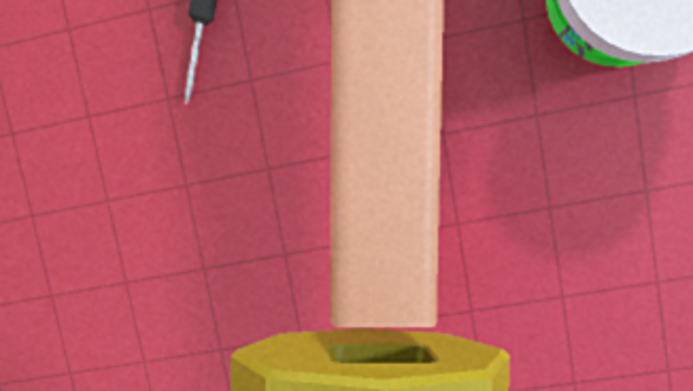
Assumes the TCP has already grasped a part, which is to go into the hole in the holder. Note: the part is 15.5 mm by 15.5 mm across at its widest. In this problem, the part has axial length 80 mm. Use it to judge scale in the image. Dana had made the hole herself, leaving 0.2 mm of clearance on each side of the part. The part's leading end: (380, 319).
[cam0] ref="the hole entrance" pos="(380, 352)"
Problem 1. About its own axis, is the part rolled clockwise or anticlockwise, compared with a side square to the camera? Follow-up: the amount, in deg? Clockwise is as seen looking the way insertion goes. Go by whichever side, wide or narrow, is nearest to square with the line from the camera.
6° anticlockwise
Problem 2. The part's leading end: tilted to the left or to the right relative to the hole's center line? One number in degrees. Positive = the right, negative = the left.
0
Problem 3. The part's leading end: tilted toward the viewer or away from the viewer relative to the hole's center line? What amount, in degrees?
0°
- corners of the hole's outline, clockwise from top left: (328, 343), (423, 343), (439, 362), (331, 362)
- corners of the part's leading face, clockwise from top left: (329, 313), (423, 313), (439, 327), (332, 327)
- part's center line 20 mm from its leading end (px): (382, 189)
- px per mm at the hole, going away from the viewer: 1.2
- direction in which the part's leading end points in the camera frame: [0.00, 0.99, 0.13]
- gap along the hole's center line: 0.51 cm
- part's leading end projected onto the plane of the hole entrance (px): (380, 352)
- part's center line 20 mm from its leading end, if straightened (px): (382, 189)
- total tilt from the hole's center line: 0°
